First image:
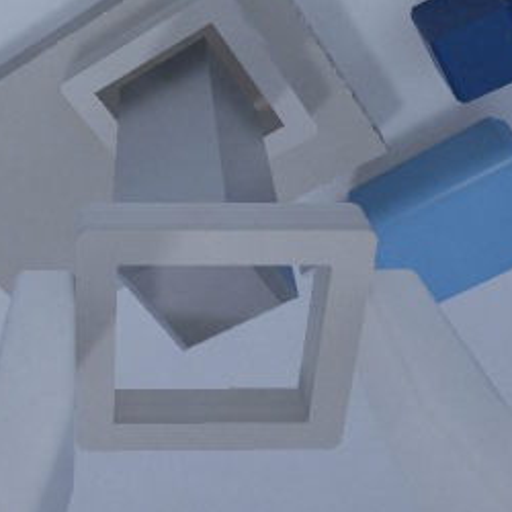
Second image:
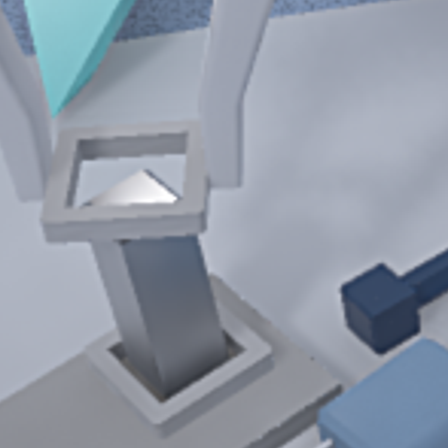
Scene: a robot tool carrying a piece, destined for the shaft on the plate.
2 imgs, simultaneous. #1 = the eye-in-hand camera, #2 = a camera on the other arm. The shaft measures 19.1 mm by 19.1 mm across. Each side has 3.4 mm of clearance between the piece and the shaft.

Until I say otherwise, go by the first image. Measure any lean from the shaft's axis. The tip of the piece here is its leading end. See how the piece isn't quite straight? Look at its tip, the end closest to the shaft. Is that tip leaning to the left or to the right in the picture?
Left

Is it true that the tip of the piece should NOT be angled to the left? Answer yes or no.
yes

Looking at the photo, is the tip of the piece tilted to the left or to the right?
To the left.

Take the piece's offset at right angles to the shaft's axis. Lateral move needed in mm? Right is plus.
-0.6 mm

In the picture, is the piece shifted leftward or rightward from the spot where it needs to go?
It's shifted rightward.

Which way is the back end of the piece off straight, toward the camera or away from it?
Toward the camera, by 2°.

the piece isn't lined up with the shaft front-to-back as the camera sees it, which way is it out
back, away from the camera
